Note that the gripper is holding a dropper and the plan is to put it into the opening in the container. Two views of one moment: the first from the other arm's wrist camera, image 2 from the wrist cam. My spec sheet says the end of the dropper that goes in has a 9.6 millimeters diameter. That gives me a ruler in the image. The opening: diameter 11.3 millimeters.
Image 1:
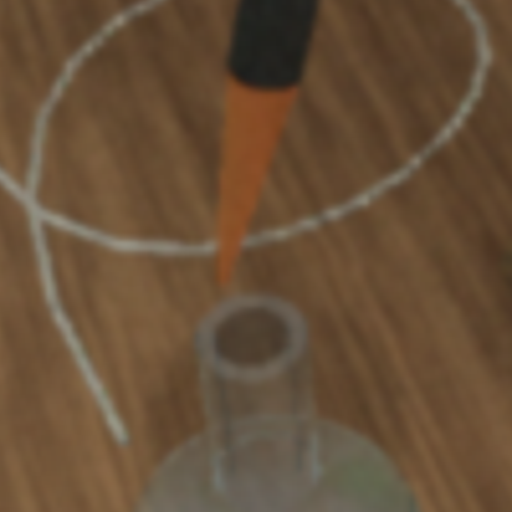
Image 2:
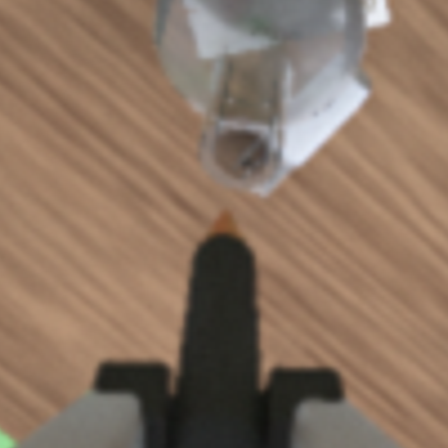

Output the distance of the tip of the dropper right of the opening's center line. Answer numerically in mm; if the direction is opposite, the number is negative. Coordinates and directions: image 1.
-3
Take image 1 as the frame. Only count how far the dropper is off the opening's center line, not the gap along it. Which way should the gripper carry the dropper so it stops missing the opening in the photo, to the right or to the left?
It should carry it to the right.
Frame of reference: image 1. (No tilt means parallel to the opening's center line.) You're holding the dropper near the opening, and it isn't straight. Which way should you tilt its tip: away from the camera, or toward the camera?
away
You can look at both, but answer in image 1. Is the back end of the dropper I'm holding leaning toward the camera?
No.
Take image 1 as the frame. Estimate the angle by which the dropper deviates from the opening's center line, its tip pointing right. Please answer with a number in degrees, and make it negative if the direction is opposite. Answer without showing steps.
-16
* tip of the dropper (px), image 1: [220, 281]
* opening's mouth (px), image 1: [251, 336]
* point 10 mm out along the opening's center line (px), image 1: [246, 292]
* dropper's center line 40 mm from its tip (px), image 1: [272, 30]
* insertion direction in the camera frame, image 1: [0.09, 0.59, 0.80]
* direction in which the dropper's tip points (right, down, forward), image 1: [-0.17, 0.77, 0.61]
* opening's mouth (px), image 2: [240, 154]
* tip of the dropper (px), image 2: [225, 214]
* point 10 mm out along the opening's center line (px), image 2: [236, 181]
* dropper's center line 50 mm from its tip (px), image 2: [222, 293]
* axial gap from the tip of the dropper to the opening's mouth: 16 mm
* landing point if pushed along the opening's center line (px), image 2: [232, 169]
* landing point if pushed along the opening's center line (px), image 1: [229, 350]
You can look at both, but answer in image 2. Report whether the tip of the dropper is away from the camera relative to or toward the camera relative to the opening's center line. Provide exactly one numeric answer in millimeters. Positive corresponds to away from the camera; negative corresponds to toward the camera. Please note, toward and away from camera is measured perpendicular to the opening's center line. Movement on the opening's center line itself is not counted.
+4
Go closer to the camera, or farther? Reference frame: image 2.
Closer.
